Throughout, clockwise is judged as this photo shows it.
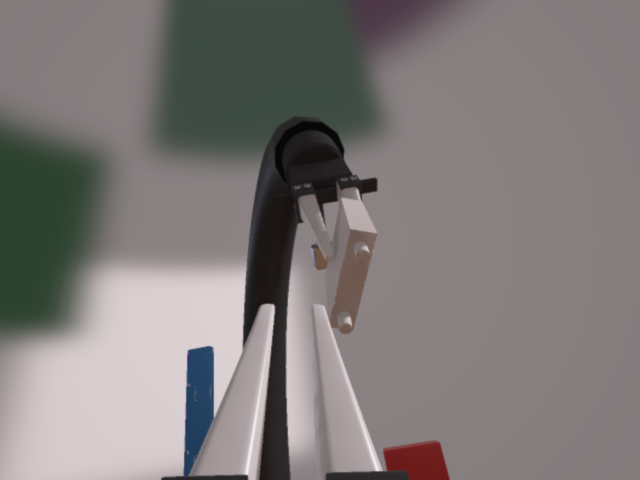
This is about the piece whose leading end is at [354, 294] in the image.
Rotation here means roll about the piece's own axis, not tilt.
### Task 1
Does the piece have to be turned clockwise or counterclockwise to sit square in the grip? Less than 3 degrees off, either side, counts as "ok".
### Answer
counterclockwise
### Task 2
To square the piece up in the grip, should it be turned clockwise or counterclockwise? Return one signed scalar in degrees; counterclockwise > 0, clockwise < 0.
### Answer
+18
